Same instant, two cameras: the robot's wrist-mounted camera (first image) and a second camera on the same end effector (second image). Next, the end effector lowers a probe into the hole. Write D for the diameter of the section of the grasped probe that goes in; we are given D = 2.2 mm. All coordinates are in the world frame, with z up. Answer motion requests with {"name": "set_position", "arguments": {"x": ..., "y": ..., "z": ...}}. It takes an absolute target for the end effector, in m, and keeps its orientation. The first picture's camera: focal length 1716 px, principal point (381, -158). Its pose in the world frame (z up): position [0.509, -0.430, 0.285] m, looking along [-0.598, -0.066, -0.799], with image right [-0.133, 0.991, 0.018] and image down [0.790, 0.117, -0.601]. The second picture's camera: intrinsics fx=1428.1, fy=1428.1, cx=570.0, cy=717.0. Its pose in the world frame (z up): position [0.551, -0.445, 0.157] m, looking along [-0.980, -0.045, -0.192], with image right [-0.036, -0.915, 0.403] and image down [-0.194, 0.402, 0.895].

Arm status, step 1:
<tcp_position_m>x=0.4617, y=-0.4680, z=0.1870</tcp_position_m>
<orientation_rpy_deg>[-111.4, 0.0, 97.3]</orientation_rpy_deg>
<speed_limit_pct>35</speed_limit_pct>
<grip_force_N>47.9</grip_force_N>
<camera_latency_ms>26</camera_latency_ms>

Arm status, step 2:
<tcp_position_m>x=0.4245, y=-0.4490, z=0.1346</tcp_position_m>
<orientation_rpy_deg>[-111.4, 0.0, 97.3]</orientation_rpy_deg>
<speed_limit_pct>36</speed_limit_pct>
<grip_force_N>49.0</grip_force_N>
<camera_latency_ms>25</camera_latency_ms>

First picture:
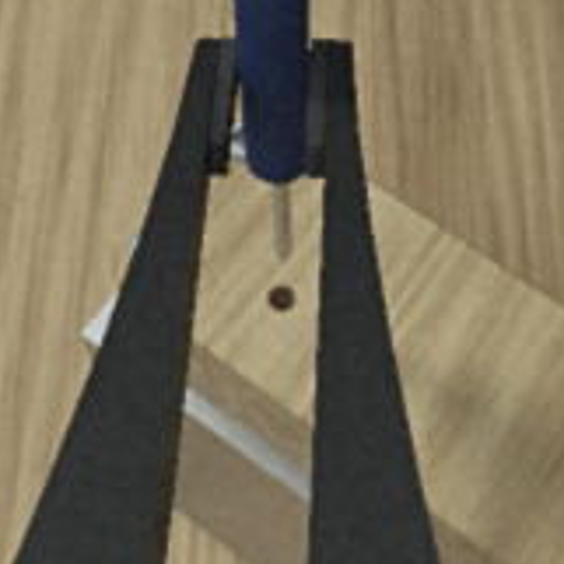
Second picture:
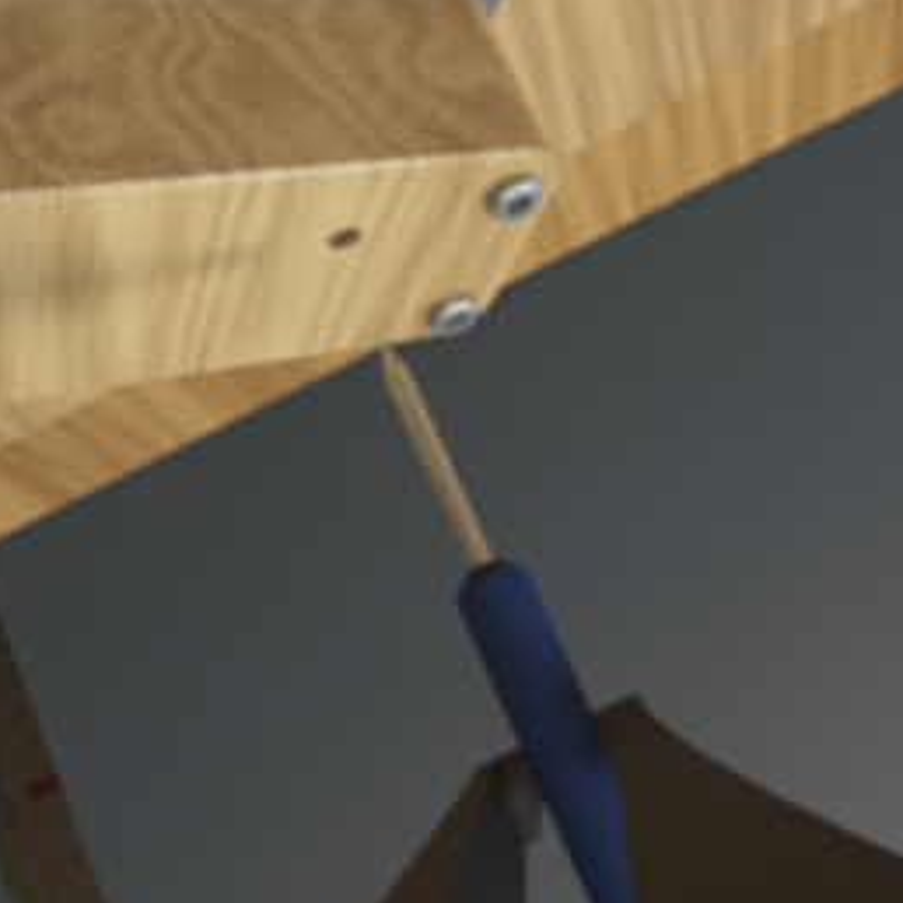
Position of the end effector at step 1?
x=0.4617, y=-0.4680, z=0.1870
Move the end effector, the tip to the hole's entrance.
{"name": "set_position", "arguments": {"x": 0.4244, "y": -0.4496, "z": 0.1234}}
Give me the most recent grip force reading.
49.0 N
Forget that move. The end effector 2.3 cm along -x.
{"name": "set_position", "arguments": {"x": 0.4015, "y": -0.4490, "z": 0.1346}}
